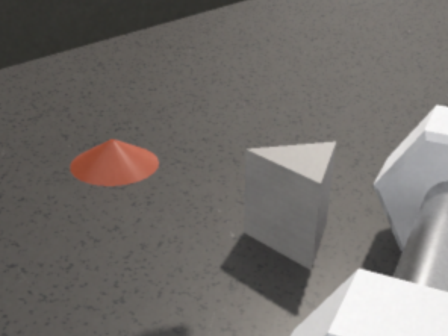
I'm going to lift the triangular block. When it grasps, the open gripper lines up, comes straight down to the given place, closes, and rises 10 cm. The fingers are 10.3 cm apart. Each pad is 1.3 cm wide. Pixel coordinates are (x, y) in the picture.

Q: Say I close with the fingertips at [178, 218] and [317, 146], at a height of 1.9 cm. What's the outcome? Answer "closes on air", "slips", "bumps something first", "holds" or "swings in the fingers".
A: closes on air
